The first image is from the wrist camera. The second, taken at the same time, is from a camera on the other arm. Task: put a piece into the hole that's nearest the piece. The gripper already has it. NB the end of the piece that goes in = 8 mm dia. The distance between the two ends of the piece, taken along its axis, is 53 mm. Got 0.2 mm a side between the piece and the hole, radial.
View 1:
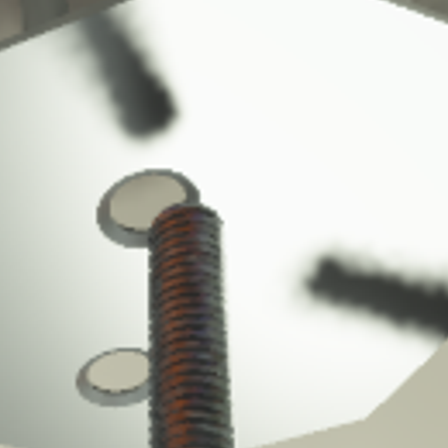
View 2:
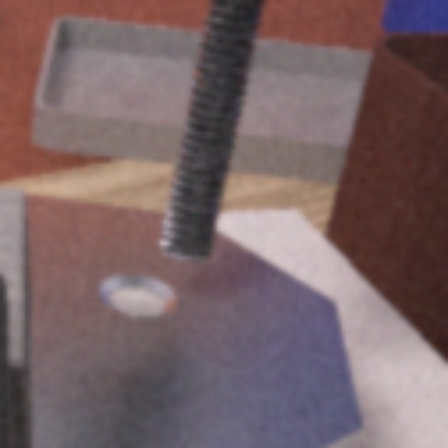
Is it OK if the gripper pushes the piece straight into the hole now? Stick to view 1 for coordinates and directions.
Not yet. Swing the piece's rear end 5° right and 6° to the far side, pivoting on its tip. Shift the piece 0.36 cm left and 0.42 cm to the far side. Then slide it straight in.
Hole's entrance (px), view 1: (148, 209)
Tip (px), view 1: (186, 230)
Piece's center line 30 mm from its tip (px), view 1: (192, 441)
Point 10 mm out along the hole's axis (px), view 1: (158, 275)
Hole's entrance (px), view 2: (137, 295)
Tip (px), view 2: (184, 252)
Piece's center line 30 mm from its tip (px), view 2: (227, 47)
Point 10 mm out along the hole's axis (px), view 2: (147, 237)
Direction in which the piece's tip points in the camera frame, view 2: [-0.14, 0.91, 0.39]
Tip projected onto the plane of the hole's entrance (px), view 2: (174, 301)
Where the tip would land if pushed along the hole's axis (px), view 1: (176, 173)
